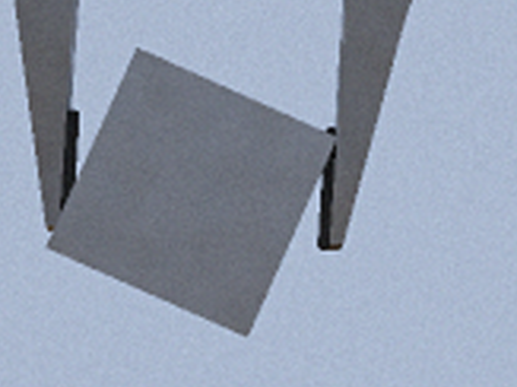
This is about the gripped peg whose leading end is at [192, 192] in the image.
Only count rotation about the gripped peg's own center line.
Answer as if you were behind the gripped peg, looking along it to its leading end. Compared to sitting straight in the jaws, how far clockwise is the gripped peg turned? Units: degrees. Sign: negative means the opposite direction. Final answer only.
-20.4
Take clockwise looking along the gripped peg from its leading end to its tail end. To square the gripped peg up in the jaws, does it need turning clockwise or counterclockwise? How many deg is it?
20.4° counterclockwise
